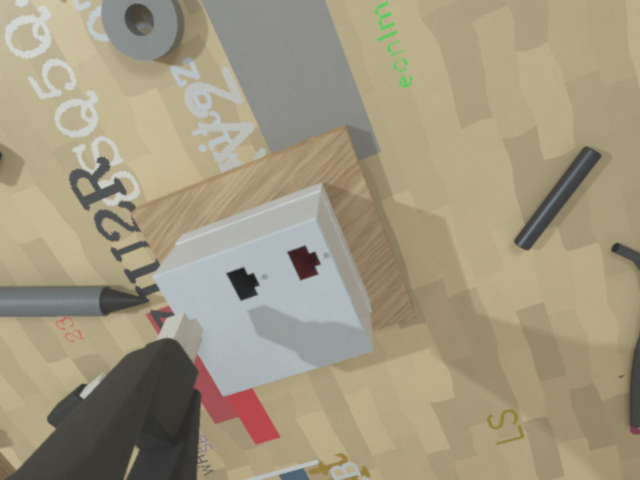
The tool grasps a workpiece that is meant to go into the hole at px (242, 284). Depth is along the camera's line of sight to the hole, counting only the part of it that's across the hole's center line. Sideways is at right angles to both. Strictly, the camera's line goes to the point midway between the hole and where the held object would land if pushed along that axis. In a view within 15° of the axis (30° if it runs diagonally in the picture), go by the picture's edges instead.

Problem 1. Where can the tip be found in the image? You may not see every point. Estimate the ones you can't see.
(184, 328)

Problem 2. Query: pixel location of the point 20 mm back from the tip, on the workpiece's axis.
(167, 372)

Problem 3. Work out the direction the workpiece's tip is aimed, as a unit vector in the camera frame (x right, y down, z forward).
[0.01, -0.48, 0.88]

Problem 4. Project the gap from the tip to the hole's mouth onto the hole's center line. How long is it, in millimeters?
19.7 mm

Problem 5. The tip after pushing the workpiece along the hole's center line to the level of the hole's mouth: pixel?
(200, 297)

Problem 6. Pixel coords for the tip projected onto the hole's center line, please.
(230, 313)

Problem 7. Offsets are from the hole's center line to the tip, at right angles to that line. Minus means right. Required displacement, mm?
-11.4 mm

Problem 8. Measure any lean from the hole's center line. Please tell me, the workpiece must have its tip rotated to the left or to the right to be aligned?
To the right.

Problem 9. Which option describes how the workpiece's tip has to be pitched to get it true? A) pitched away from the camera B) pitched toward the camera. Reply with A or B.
A

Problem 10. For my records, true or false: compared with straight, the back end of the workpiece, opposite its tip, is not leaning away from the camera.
False

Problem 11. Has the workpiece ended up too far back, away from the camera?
Yes

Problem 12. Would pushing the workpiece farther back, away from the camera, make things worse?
Yes
